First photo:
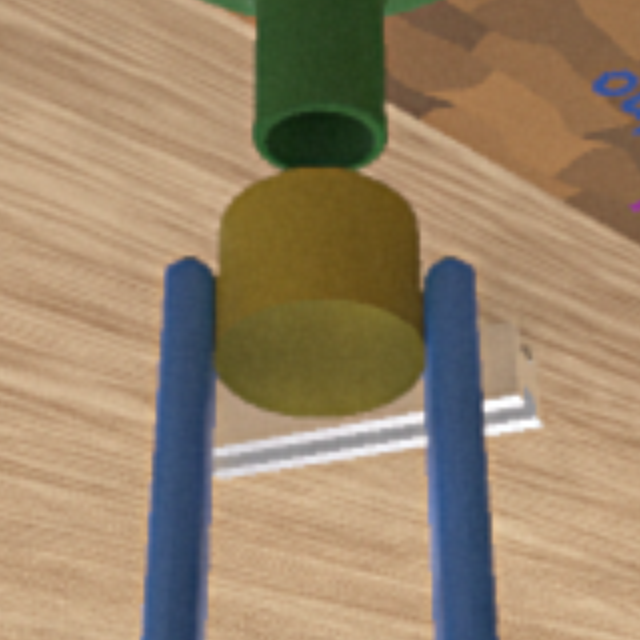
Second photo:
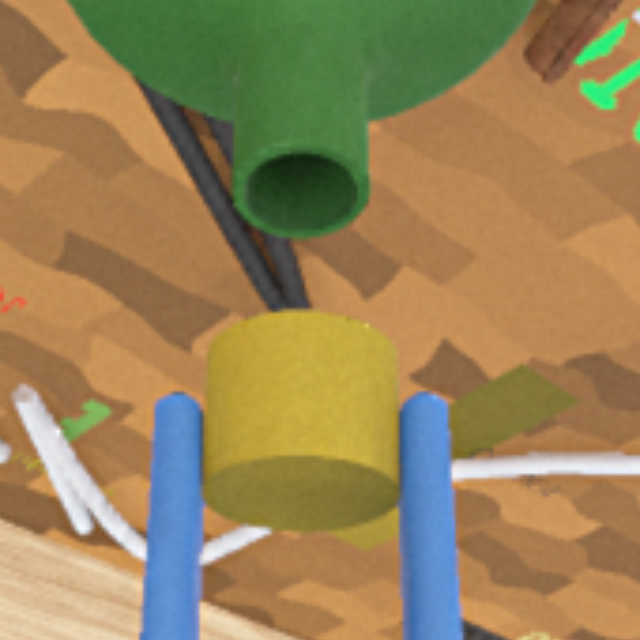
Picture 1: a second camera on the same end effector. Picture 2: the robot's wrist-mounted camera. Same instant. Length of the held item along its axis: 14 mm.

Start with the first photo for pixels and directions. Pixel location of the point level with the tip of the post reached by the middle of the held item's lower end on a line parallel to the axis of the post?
[318, 101]

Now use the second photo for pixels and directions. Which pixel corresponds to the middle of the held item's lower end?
[302, 356]

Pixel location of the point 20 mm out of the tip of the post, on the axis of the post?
[300, 365]

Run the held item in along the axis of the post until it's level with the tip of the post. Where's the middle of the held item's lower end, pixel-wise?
[302, 243]

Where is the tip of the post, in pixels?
[300, 193]

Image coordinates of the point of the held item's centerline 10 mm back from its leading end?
[301, 456]

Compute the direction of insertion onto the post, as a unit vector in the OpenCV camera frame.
[0.00, -0.82, 0.57]

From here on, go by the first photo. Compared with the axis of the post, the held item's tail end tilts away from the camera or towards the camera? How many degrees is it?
towards, 9°

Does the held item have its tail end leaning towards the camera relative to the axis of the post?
yes

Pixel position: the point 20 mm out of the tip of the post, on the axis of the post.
[320, 329]

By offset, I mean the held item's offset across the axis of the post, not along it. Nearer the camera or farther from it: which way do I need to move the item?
Farther from it.

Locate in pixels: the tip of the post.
[320, 142]

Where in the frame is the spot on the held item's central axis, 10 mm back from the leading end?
[320, 324]

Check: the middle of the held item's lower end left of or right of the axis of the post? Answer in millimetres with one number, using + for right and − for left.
0

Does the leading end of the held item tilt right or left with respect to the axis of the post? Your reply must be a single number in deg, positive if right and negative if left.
0

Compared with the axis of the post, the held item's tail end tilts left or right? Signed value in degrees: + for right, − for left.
0

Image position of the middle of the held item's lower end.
[318, 231]

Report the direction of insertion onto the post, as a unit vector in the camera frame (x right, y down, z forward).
[0.00, -0.88, 0.48]
